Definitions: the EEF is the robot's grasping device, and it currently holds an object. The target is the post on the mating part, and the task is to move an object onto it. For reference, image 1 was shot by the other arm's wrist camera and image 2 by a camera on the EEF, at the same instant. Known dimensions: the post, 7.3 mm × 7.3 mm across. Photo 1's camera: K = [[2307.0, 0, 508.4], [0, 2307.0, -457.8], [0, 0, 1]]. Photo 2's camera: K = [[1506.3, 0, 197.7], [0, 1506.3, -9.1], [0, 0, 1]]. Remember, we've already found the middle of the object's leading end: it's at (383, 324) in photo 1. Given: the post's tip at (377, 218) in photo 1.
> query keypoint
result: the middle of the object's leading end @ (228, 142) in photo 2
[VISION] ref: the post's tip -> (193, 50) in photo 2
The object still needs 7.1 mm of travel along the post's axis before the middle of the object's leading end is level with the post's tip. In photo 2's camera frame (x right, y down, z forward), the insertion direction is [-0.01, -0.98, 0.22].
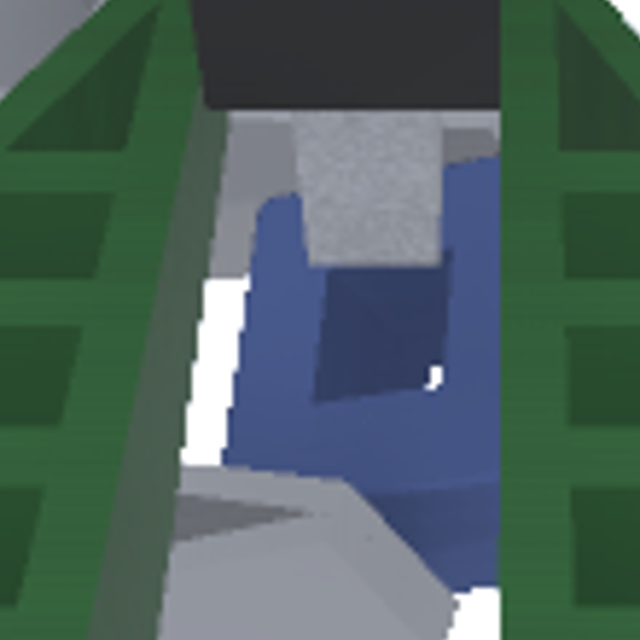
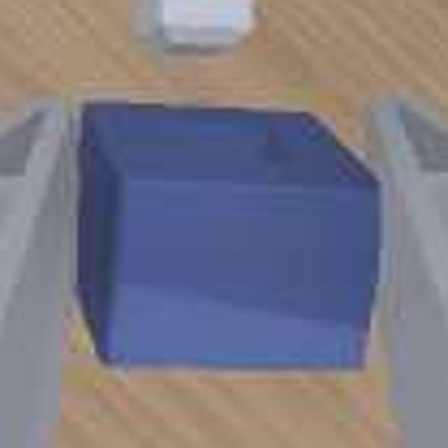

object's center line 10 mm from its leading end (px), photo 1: (457, 398)
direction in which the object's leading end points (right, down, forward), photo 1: [-0.42, -0.66, -0.62]
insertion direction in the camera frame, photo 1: [0.00, -0.73, -0.69]
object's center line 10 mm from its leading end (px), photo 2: (212, 263)
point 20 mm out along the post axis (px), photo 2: (195, 313)
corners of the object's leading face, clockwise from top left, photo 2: (81, 98), (313, 111), (394, 191), (123, 180)
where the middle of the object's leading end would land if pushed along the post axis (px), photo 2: (227, 52)
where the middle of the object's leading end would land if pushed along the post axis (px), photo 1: (378, 263)
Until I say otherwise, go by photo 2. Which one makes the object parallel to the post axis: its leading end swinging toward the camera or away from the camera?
away
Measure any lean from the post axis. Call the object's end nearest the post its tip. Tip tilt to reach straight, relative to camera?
24° away from the camera.
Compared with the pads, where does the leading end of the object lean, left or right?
right
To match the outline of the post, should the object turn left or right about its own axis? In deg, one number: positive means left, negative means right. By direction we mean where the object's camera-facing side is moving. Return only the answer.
-4
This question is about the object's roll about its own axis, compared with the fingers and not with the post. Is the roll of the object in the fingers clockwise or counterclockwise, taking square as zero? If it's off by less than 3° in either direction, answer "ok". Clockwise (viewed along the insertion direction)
clockwise
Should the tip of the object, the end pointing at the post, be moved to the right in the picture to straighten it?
No
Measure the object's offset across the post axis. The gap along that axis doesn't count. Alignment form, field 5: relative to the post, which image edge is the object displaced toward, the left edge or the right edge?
Right edge
